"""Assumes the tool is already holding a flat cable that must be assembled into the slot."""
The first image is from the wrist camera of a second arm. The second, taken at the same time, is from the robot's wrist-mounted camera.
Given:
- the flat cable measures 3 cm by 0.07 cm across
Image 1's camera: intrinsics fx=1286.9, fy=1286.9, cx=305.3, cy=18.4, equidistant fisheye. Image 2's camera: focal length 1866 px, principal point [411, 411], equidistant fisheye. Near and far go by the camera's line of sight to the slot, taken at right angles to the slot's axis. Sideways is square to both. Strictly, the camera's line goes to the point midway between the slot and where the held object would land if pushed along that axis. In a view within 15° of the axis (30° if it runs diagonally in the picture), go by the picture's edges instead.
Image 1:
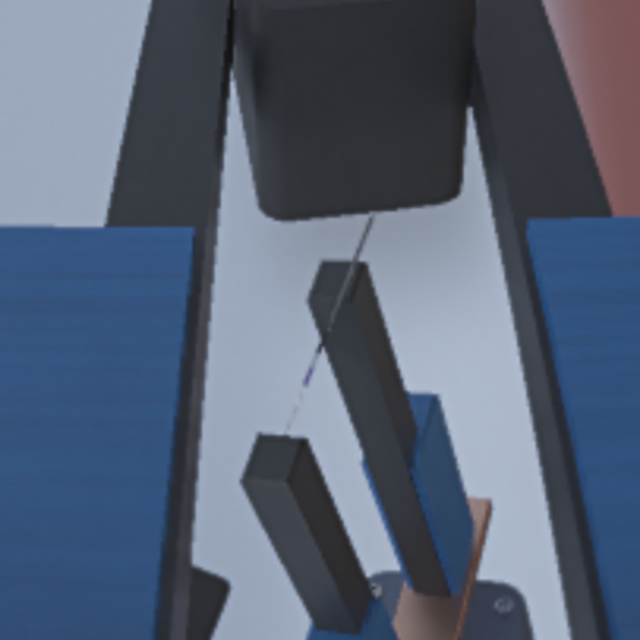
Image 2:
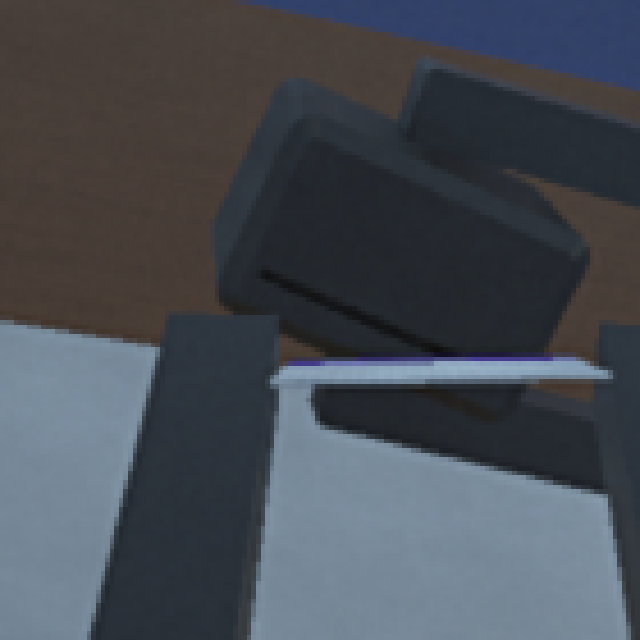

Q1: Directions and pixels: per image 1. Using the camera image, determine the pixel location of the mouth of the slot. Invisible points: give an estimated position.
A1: [384, 119]

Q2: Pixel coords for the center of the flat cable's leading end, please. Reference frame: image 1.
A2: [346, 281]

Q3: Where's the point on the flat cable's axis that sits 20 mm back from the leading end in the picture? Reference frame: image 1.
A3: [320, 347]

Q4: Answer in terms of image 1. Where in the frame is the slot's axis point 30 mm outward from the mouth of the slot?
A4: [378, 268]

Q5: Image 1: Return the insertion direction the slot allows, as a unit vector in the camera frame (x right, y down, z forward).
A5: [-0.01, -0.84, -0.54]

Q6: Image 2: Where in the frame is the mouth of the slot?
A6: [372, 323]

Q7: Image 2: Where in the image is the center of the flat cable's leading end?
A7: [431, 360]

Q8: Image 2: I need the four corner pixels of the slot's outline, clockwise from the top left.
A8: [263, 269], [482, 366], [477, 375], [259, 279]

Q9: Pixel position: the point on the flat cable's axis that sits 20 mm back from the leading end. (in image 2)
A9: [435, 369]

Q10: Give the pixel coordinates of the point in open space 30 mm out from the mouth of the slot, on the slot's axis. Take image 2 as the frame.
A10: [400, 397]

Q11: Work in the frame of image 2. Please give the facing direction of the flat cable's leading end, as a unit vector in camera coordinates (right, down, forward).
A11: [-0.01, -0.07, 1.00]

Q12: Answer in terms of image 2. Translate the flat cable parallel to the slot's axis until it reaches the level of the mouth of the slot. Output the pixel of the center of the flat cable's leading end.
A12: [398, 287]

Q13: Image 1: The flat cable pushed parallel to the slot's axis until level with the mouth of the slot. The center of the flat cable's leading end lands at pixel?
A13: [349, 127]

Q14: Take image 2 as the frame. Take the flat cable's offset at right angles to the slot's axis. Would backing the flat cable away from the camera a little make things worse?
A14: No

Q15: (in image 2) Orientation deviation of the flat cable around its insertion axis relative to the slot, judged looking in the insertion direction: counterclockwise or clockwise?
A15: counterclockwise

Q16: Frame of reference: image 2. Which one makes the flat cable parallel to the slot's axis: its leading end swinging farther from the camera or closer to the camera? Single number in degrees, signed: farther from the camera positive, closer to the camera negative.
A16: -16

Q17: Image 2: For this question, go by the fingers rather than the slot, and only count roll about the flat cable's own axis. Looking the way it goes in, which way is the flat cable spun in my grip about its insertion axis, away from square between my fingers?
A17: Counterclockwise

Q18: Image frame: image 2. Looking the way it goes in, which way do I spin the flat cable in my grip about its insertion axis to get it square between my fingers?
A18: Clockwise

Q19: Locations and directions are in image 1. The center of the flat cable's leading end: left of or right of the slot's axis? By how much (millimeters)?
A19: 5 mm left

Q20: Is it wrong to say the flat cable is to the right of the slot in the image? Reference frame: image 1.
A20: Yes
